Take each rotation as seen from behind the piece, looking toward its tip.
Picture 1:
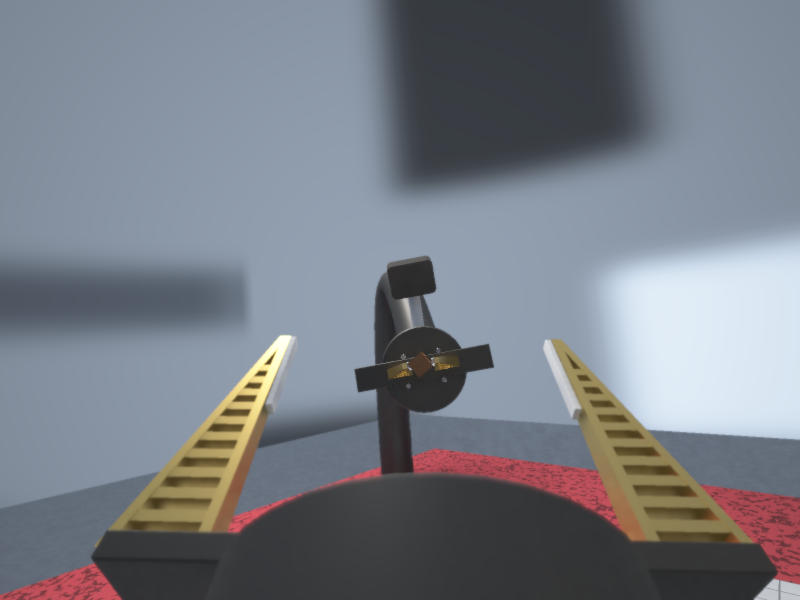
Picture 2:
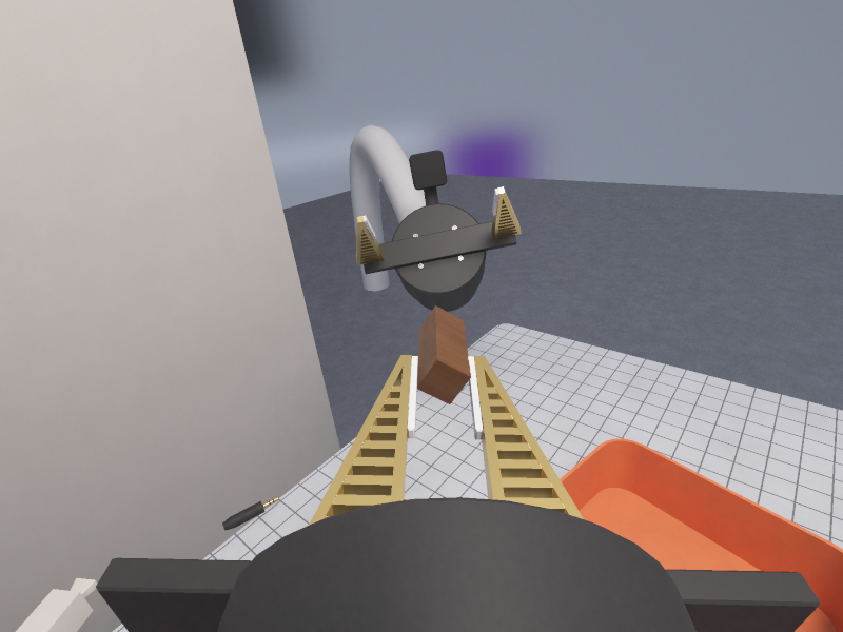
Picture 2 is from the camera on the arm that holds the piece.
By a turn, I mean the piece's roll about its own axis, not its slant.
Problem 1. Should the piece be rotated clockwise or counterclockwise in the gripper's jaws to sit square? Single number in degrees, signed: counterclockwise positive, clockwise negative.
30
